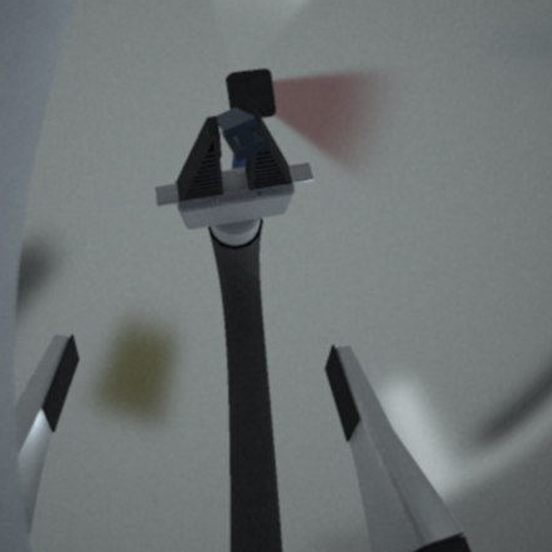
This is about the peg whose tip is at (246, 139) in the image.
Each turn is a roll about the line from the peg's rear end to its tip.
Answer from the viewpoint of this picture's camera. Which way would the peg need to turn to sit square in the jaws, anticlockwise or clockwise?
Clockwise
